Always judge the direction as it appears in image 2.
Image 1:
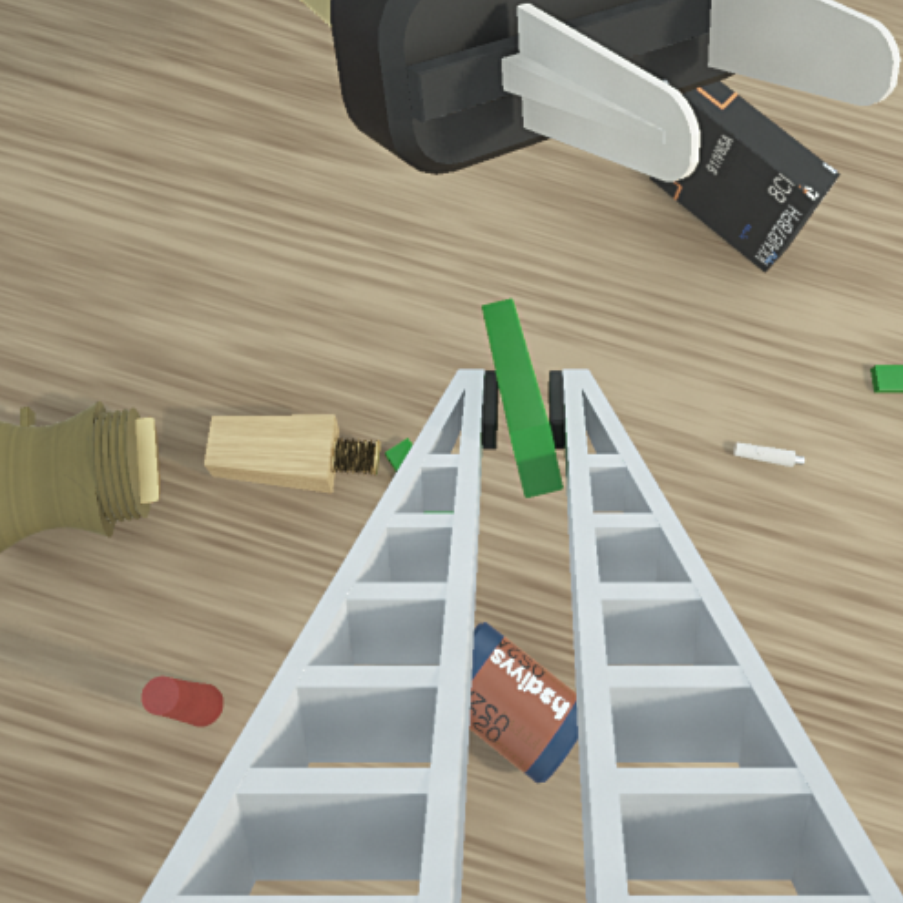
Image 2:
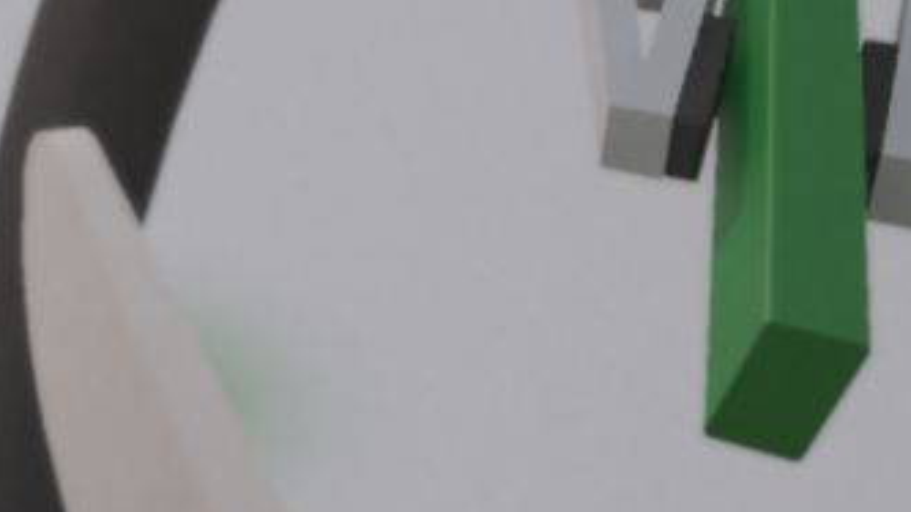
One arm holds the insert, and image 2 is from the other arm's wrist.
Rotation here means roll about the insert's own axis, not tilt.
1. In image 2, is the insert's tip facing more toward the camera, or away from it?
toward
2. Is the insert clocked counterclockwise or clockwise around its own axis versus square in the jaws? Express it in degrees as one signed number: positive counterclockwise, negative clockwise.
-11.4
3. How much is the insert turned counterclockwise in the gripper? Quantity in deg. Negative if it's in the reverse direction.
-11.4
